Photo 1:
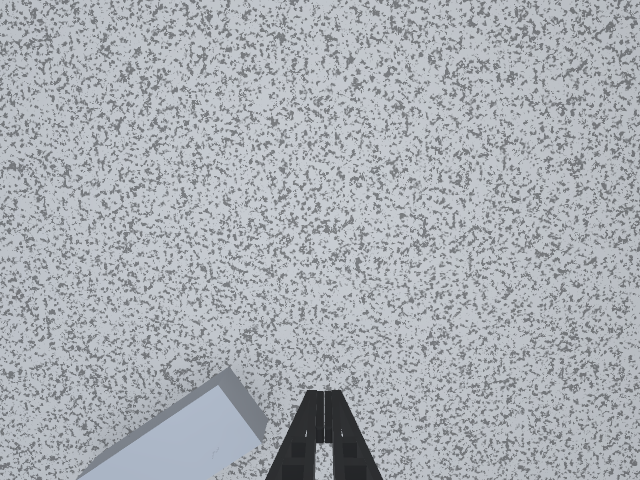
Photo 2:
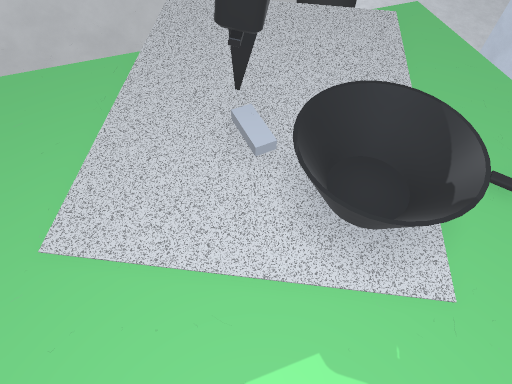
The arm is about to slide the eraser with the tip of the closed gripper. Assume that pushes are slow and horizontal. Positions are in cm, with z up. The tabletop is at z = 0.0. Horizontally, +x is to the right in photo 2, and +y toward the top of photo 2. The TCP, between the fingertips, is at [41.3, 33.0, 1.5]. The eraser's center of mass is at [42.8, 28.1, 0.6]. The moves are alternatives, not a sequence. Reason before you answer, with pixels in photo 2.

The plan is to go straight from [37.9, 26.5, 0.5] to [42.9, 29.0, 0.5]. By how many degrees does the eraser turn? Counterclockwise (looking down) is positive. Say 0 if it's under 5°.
Center of mass: [253, 129]
Path: [199, 140] to [253, 123]
Looking along the push, its line passes 0.8 cm left of the center of mass.
Pushing on the left turns it clockwise.
Answer: -36

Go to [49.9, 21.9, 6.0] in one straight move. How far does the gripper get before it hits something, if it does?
Path of the gripper's tip: [238, 86] to [351, 138]
Height above the table: 1.5 cm to 6.0 cm
After 8.8 cm, a finger hits the bowl at [306, 104].
Answer: About 8.8 cm

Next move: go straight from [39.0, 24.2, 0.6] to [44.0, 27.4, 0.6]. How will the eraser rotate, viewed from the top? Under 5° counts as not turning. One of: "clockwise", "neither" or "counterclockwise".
Center of mass: [253, 129]
Path: [209, 159] to [265, 134]
Looking along the push, its line passes 1.2 cm right of the center of mass.
Pushing on the right turns it counterclockwise.
Answer: counterclockwise

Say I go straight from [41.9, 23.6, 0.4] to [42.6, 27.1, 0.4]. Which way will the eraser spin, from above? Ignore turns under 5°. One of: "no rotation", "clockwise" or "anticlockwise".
Center of mass: [253, 129]
Path: [242, 167] to [250, 138]
The line of the push goes through the center of mass.
The fingertip meets that side 52° from head-on, so it slides along it, and the force ends up right of the center of mass.
That turns it counterclockwise.
Answer: anticlockwise

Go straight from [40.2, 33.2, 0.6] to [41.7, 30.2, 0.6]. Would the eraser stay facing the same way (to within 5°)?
Center of mass: [253, 129]
Path: [227, 93] to [242, 113]
The line of the push goes through the center of mass.
That leaves almost no lever to turn it.
Answer: Yes
